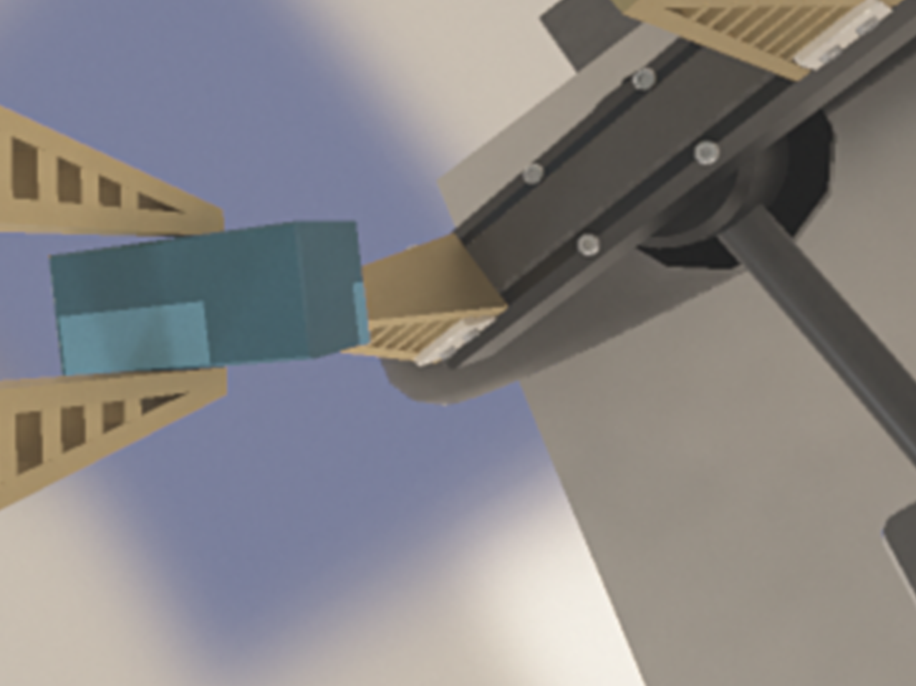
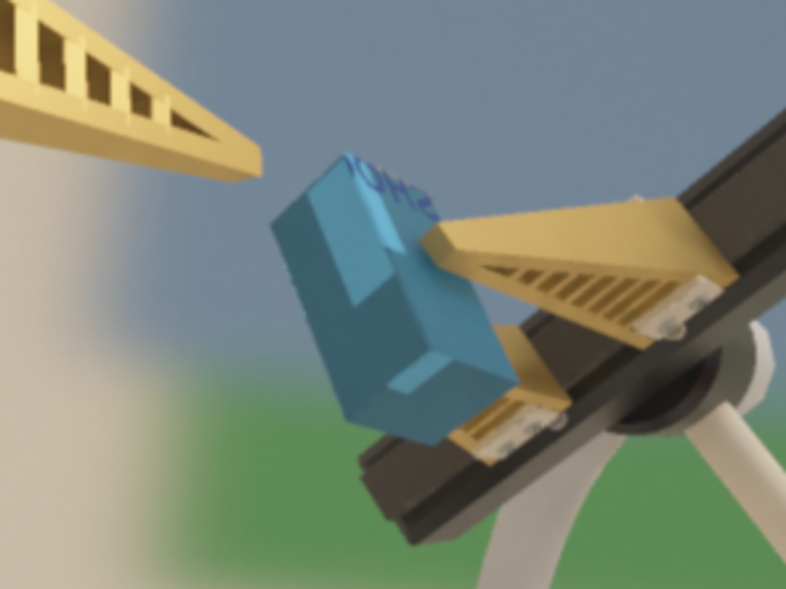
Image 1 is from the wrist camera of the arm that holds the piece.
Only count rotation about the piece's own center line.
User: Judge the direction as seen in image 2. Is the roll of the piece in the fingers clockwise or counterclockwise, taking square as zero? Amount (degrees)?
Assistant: 4.5° clockwise
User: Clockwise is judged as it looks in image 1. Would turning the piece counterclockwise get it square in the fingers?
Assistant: No
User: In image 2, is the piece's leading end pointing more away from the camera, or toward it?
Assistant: Toward
